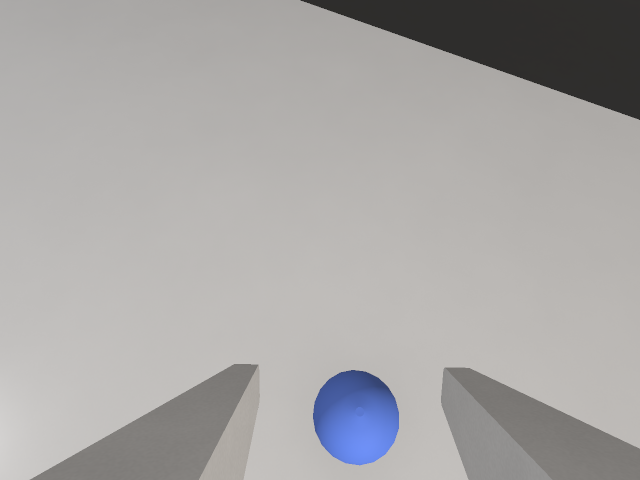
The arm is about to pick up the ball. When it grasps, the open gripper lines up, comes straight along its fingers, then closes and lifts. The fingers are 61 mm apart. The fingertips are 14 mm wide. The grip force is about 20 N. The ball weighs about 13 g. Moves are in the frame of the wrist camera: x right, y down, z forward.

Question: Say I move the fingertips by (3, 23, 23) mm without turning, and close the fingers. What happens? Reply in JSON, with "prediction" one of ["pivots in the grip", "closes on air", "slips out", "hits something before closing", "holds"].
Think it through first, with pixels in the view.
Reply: Open fingertips: (277, 419) and (432, 422)
Their height above the table: 20 mm
Way in: clear.
The fingers overlap it by 13 mm from their tips.
Width at the pads: 32 mm
Once gripped, the pads press on it about 15° from head-on.
Weight: about 13 g
Center of mass: (355, 415)
The pads can hold that.
Answer: {"prediction": "holds"}

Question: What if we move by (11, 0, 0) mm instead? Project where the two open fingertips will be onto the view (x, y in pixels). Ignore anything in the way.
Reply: (291, 382) and (473, 385)

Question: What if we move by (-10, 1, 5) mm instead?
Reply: (234, 378) and (409, 381)
